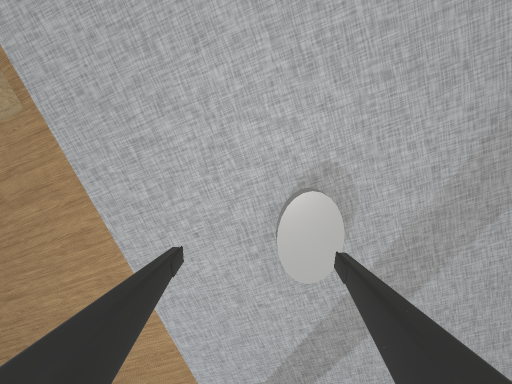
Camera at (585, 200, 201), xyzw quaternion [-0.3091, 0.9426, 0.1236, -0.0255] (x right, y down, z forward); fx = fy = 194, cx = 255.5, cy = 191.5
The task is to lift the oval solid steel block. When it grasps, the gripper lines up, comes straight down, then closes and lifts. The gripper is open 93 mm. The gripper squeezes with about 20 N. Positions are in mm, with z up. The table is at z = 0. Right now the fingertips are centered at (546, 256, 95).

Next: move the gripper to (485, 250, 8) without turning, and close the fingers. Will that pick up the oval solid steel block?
Yes.

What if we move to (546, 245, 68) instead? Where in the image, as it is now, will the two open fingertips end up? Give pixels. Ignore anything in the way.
(205, 222) and (331, 226)

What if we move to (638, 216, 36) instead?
(140, 116) and (254, 118)

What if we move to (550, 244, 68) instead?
(200, 218) and (327, 222)

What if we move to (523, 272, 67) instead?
(212, 262) and (330, 267)

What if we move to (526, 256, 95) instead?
(210, 270) and (358, 276)

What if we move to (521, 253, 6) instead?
(236, 217) and (323, 220)

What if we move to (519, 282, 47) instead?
(215, 259) and (318, 263)

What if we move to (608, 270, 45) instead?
(135, 193) and (244, 196)
